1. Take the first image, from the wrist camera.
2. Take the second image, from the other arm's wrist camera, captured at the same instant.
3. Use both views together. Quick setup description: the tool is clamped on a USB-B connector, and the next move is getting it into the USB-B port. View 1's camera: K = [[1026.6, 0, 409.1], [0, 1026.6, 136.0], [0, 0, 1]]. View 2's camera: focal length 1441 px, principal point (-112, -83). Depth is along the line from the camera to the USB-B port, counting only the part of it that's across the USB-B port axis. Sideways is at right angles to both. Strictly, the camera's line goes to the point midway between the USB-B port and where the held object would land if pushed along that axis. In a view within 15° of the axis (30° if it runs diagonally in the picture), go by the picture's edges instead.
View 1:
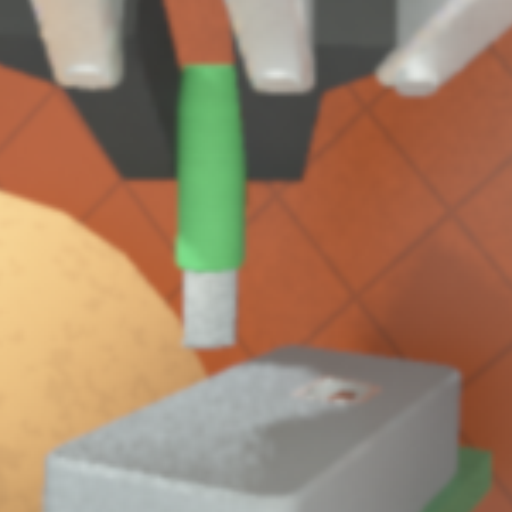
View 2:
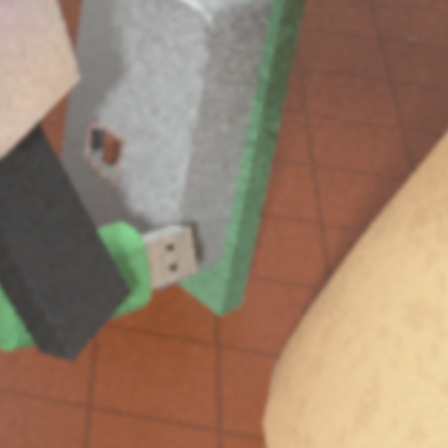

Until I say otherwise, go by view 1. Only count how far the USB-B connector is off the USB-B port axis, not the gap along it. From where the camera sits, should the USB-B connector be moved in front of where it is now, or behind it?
in front

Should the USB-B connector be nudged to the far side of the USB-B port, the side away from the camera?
No

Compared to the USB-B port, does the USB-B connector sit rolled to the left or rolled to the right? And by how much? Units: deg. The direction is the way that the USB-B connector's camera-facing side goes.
right, 27 degrees

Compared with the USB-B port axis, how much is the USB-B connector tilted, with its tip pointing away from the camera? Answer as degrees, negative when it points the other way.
4

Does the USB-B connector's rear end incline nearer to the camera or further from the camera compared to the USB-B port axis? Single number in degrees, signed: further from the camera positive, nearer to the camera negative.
-4

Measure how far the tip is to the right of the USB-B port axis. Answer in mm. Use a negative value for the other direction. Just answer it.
-19

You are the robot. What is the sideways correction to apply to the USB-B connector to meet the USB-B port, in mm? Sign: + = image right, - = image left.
+19 mm
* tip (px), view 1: (210, 339)
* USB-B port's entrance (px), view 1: (339, 390)
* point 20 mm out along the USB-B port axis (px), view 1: (346, 246)
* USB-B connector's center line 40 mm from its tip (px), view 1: (214, 74)
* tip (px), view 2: (179, 247)
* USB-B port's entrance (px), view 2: (104, 151)
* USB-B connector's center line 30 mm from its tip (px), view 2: (52, 292)
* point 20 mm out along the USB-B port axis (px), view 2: (23, 181)
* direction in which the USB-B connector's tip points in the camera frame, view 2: [0.82, -0.12, 0.56]
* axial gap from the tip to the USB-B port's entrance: 3 mm
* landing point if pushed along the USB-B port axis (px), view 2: (191, 242)
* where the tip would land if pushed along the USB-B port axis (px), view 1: (210, 360)

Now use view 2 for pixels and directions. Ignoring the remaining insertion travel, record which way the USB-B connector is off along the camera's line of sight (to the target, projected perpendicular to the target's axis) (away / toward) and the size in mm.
Toward, 13 mm

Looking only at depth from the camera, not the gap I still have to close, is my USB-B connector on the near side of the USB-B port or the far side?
It's on the near side.

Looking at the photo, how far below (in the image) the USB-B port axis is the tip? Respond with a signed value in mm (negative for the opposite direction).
21

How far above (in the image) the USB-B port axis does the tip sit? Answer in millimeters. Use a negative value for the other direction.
-21
